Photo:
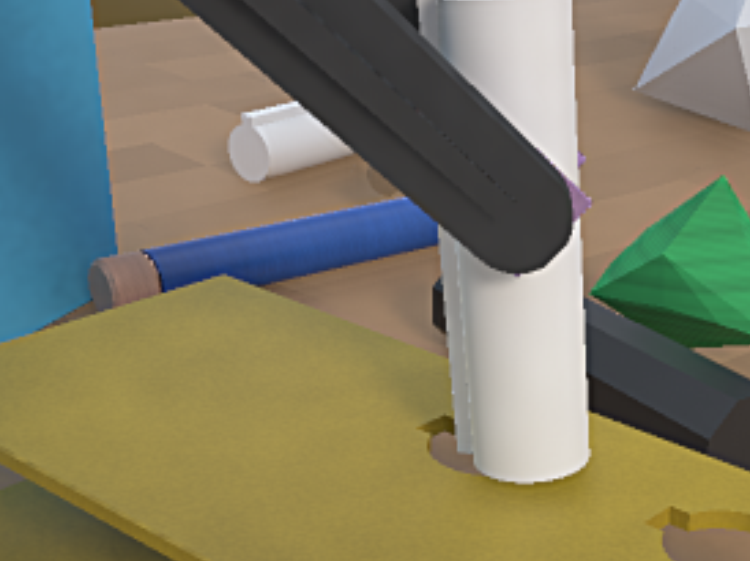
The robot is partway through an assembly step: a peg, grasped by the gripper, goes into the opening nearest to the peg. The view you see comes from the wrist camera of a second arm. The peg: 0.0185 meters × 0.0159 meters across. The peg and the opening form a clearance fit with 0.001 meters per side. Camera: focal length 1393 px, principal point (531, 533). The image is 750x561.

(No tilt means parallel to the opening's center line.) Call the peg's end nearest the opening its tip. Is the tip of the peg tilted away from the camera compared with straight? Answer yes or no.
no

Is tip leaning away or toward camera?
toward

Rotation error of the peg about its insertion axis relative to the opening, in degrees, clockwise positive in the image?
-12

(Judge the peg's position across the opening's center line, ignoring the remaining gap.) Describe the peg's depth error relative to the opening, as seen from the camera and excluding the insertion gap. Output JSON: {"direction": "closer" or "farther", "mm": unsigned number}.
{"direction": "closer", "mm": 5.2}

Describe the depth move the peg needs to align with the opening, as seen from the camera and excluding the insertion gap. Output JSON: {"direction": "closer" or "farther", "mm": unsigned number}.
{"direction": "farther", "mm": 5.2}

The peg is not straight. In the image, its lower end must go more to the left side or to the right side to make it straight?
left

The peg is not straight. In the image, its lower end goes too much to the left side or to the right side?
right

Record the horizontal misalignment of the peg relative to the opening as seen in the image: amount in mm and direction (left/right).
5.7 mm right

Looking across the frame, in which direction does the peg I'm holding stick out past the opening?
To the right.

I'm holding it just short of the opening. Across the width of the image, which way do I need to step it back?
To the left.
